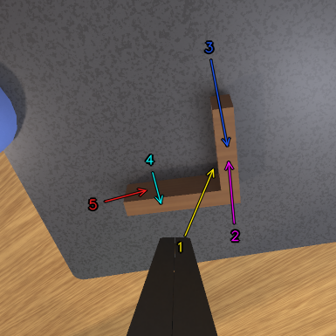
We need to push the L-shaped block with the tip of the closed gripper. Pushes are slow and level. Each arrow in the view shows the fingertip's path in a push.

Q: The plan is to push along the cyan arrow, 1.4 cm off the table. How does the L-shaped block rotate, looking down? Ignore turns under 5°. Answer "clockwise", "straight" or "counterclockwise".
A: counterclockwise
